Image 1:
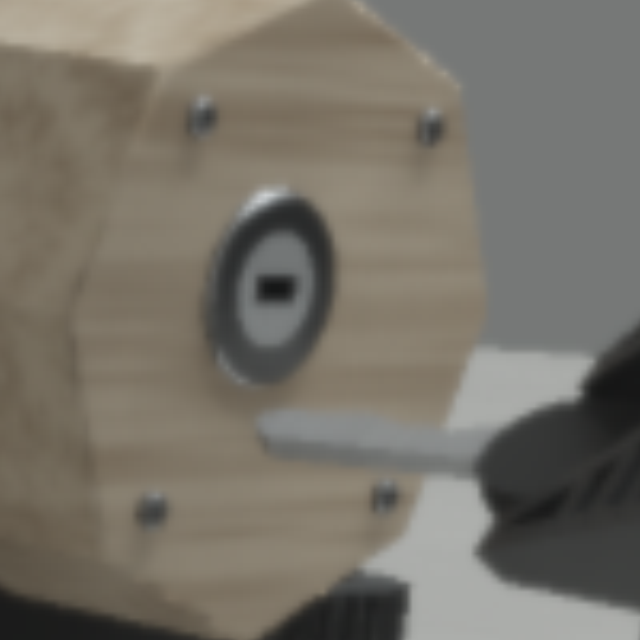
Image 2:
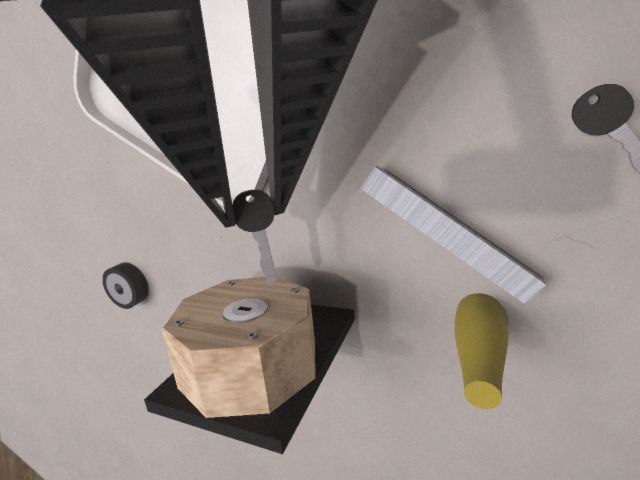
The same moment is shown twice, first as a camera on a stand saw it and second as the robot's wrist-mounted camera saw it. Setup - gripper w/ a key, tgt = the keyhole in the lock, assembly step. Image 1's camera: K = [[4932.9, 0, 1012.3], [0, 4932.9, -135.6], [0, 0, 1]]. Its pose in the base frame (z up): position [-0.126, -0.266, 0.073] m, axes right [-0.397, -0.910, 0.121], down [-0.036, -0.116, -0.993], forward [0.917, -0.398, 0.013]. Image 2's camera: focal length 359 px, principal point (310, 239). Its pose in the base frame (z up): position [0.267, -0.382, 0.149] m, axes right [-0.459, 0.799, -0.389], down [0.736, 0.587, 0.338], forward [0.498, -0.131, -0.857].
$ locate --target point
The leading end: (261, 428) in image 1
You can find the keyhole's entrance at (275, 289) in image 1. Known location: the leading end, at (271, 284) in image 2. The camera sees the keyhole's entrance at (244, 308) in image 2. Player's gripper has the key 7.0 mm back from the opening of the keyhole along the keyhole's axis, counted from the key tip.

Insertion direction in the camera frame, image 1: [-0.86, -0.10, 0.51]
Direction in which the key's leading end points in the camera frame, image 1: [-0.89, -0.04, 0.45]
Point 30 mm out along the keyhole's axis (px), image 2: (234, 250)
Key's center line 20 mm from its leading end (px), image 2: (262, 247)
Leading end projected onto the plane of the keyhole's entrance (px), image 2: (273, 297)
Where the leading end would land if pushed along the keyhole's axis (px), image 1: (210, 418)
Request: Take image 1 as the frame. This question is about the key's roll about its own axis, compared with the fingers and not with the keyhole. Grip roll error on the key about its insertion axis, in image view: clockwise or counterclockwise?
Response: clockwise
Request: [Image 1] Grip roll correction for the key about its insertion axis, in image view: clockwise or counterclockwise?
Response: counterclockwise
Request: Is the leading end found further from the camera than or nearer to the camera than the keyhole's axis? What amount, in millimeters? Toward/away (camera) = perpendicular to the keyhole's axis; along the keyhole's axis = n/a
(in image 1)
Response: 6 mm nearer
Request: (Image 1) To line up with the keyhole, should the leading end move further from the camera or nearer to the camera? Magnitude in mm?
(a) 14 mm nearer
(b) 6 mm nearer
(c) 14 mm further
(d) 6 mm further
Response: d
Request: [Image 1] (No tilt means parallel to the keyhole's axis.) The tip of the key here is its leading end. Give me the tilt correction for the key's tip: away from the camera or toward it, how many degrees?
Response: Away from the camera, 3.2°
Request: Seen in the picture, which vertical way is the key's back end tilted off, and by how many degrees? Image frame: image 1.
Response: Up, 4.3°
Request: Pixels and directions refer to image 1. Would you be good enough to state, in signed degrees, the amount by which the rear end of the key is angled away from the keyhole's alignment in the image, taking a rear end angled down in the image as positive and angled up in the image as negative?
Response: -4.3°
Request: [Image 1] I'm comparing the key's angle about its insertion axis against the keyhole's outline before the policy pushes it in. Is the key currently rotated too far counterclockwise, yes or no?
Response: Yes.
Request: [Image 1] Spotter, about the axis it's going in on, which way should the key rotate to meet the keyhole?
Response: Clockwise
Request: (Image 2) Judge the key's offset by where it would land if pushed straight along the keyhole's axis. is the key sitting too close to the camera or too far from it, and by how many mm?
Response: too far from the camera, 7 mm
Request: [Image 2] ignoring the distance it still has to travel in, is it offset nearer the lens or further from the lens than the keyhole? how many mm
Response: further from the lens, 7 mm
